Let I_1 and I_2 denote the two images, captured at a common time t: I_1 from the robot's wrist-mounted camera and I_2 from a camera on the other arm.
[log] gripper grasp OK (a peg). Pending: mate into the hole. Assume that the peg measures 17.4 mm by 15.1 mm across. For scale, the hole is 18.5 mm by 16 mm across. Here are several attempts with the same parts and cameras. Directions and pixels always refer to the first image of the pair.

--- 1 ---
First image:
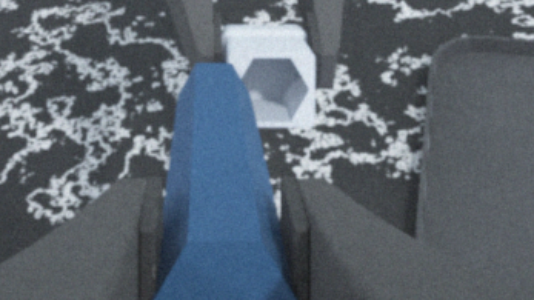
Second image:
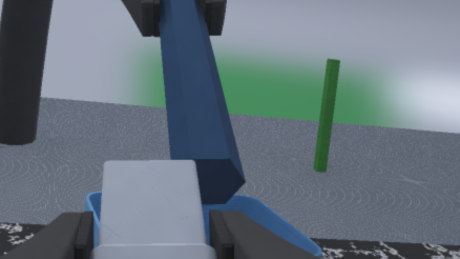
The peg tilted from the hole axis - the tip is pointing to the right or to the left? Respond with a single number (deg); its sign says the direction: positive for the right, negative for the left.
0.0
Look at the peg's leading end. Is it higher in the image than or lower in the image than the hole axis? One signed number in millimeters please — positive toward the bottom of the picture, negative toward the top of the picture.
0
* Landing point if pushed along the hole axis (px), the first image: [214, 91]

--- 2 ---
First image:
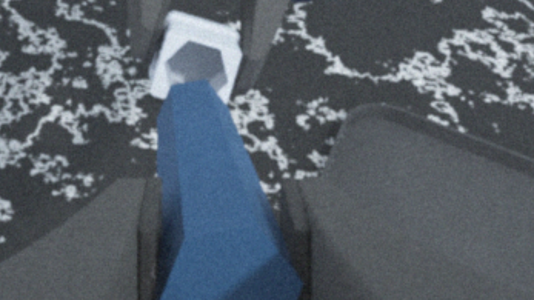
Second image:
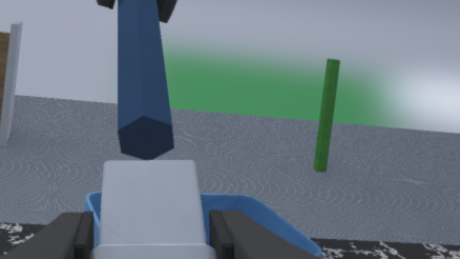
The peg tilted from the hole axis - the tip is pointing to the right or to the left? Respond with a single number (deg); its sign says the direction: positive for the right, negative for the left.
-1.9
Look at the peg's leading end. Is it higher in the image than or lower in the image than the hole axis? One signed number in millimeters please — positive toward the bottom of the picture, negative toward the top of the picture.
5
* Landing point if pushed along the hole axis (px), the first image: [191, 91]

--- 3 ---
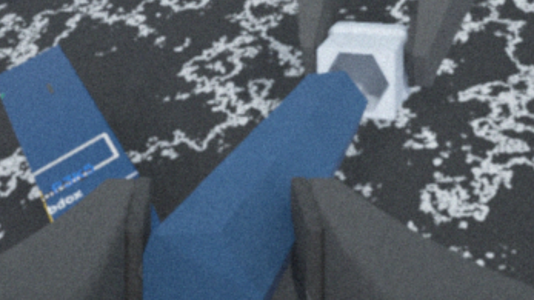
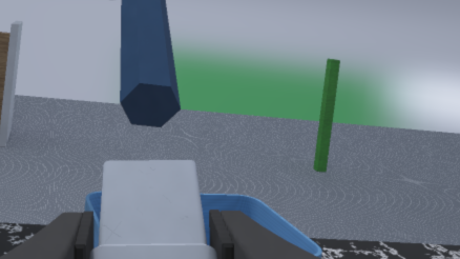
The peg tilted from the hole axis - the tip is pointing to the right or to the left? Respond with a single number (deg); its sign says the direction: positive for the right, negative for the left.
-0.7
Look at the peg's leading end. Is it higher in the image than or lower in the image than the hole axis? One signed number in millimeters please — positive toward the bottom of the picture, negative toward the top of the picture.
-2
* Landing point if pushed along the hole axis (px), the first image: [351, 75]
